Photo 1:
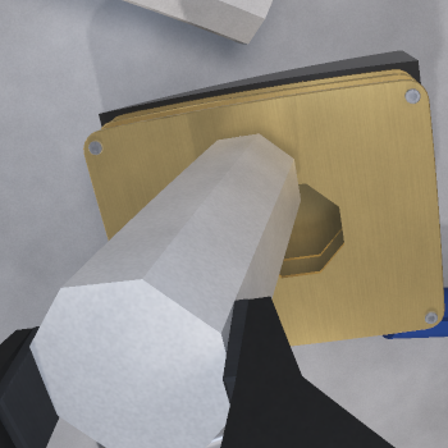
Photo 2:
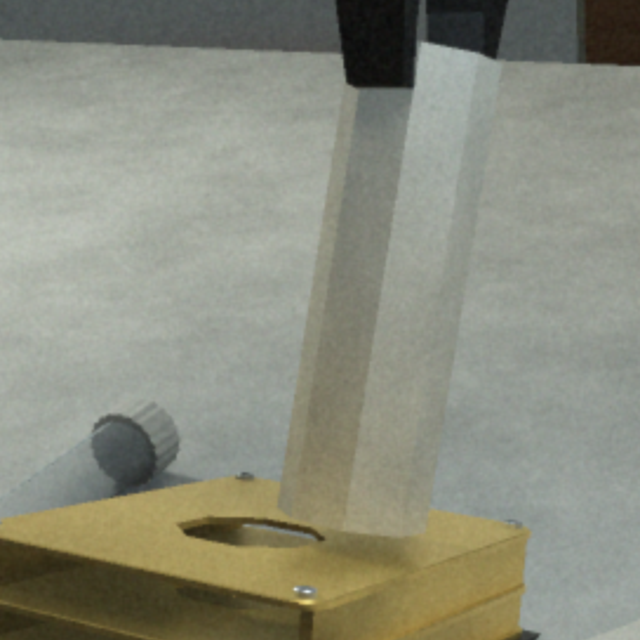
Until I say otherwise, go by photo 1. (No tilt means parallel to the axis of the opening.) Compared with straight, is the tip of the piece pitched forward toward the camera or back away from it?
The tip is pitched back away from the camera.
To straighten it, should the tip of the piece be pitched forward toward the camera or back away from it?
The tip should be pitched forward toward the camera.
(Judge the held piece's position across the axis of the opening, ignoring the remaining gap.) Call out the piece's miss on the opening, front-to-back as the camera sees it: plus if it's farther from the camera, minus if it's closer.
-15.0 mm
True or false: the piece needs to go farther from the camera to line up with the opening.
True
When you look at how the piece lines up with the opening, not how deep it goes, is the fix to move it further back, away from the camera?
Yes
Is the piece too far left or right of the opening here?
left
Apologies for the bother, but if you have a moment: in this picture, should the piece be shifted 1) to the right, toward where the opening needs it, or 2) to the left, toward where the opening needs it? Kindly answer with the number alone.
1
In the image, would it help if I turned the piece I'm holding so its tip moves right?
No
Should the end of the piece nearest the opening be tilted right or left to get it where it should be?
left
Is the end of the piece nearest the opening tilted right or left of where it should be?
right
